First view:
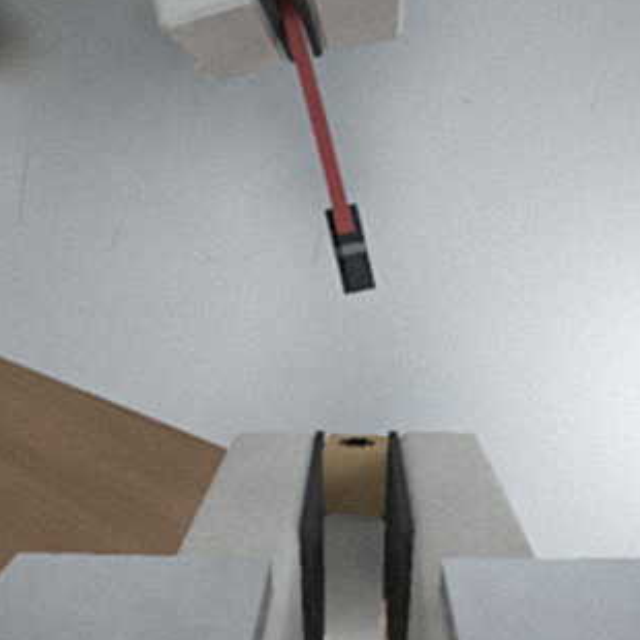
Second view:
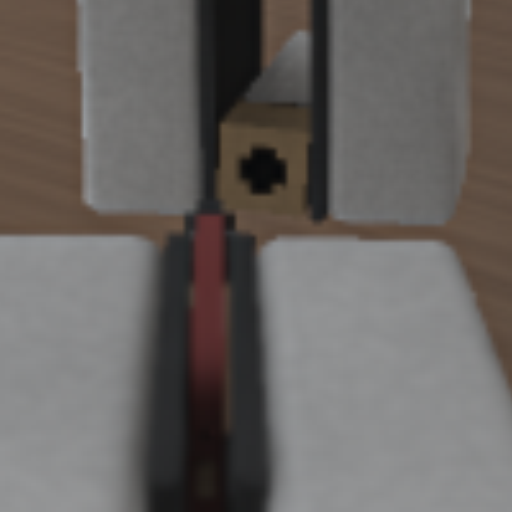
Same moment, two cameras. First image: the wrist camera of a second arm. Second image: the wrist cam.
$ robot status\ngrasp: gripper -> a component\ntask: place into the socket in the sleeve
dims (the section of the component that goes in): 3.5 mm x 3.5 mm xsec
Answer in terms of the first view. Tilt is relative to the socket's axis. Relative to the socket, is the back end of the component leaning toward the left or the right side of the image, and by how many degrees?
Toward the left side, 12 degrees
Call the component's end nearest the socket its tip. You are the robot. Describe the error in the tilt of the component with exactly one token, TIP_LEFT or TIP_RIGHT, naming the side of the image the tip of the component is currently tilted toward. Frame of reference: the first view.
TIP_RIGHT
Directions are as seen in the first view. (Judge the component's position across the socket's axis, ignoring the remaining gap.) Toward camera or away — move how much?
1.3 mm away from the camera.
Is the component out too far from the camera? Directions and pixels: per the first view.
No
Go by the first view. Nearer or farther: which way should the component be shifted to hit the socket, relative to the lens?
Farther
